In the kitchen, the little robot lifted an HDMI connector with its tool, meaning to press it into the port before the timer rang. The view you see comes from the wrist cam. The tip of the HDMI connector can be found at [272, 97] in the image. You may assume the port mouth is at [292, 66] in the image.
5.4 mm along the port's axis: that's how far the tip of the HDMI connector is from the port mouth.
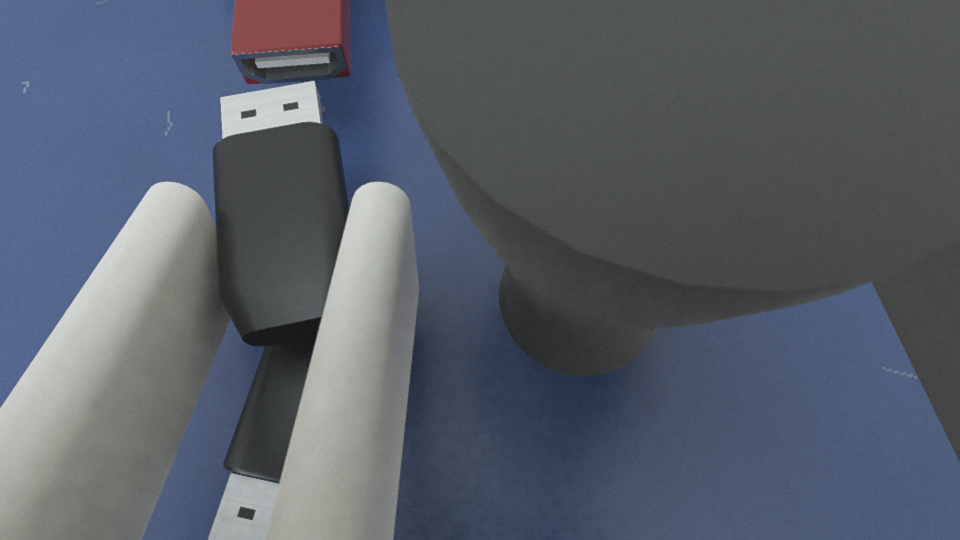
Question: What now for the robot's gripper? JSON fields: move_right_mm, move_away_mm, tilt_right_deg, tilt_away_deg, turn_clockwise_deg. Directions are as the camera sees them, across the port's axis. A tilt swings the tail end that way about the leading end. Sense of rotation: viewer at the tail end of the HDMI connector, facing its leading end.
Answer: {"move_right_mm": 2.7, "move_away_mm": -1.4, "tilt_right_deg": -6, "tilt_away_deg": 3, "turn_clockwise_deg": 0}

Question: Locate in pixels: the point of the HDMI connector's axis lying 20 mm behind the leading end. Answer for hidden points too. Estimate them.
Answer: [283, 208]

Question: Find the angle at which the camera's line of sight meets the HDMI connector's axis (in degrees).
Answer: 48

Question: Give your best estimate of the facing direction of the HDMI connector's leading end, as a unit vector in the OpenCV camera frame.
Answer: [-0.22, -0.89, 0.40]

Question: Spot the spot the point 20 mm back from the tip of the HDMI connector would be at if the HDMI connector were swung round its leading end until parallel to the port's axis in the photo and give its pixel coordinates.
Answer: [266, 212]

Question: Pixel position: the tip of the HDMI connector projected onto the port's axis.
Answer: [291, 94]

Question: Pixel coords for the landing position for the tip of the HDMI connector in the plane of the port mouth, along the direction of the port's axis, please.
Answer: [273, 69]
